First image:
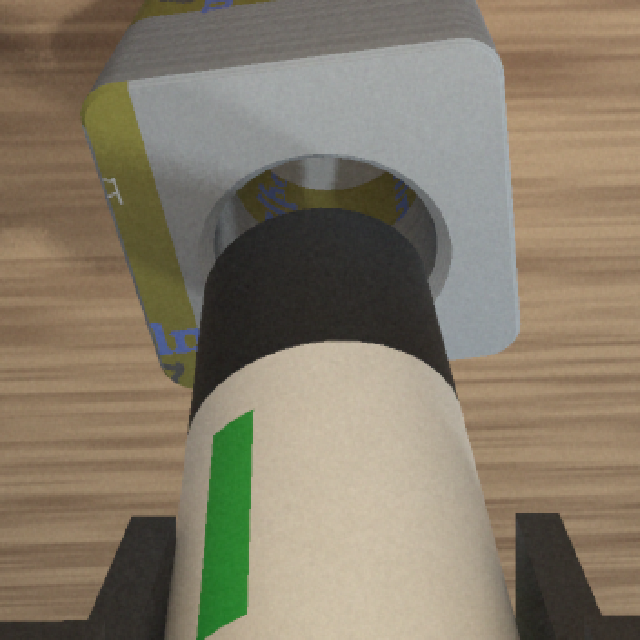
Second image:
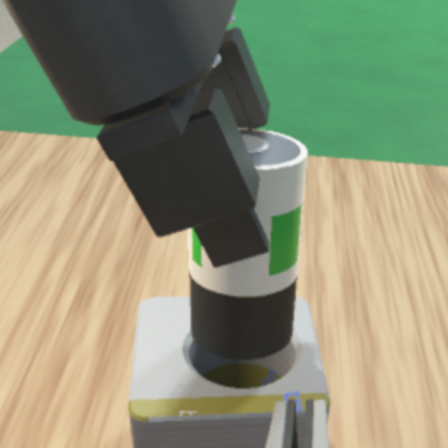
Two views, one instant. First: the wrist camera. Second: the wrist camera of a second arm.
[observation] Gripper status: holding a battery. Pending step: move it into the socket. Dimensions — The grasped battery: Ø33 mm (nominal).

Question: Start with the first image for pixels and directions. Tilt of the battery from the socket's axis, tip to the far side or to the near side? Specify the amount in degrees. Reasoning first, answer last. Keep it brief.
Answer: If it were straight, the battery would be seen about 45° from end-on
It's seen about 45° from end-on
Its rear end leans 45 - 45 = 0°
Final answer: 0°

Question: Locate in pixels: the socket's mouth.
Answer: (325, 259)

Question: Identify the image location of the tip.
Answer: (317, 297)

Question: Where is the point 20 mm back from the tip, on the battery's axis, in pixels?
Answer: (325, 420)

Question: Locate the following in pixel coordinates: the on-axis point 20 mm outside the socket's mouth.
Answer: (323, 367)

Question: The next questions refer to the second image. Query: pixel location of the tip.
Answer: (242, 330)

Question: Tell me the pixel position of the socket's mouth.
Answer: (242, 347)

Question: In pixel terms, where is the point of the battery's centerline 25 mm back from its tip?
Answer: (244, 262)

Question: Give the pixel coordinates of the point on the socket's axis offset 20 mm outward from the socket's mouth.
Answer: (244, 299)

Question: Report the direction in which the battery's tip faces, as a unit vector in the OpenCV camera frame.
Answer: [-0.09, 0.82, 0.56]

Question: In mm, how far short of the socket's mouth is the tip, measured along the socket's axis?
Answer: 8.1 mm

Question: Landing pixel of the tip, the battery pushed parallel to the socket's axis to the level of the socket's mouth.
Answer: (241, 349)

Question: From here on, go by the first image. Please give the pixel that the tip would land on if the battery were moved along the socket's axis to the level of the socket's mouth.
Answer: (318, 257)

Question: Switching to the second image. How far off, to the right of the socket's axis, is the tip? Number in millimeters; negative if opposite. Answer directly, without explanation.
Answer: -0.4

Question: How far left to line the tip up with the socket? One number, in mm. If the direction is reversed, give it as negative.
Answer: -0.4
